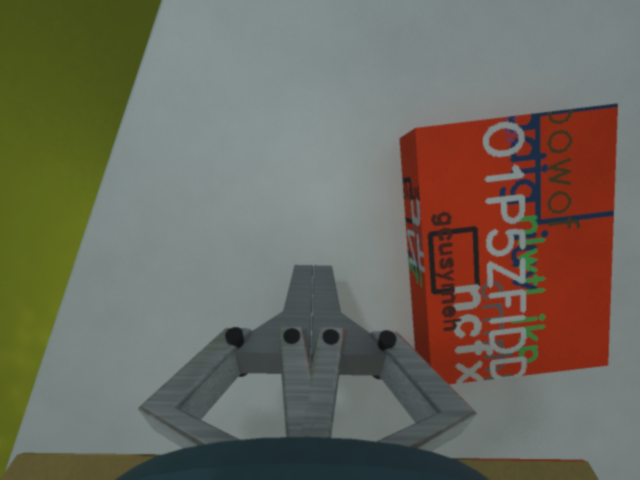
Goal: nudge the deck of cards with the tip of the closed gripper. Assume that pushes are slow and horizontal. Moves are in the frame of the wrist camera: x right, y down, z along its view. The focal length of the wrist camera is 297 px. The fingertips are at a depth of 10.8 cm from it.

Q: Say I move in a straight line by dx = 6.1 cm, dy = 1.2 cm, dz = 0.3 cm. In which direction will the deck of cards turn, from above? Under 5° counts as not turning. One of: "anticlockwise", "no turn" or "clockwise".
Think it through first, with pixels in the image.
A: The push goes from (313, 275) to (477, 308).
In the image, it goes mostly right.
The center of mass is at (502, 249). Projected to the push's height, it's at (510, 252).
The push's line passes below the center of mass.
Pushing right, below the center of mass, turns it counterclockwise.
Answer: anticlockwise
